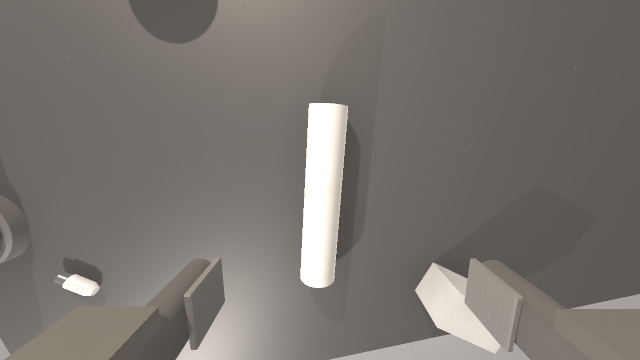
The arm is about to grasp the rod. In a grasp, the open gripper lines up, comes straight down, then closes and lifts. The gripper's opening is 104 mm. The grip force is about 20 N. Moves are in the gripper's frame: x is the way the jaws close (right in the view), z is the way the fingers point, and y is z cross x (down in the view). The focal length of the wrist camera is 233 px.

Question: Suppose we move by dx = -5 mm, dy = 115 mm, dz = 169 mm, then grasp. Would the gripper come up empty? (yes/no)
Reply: yes
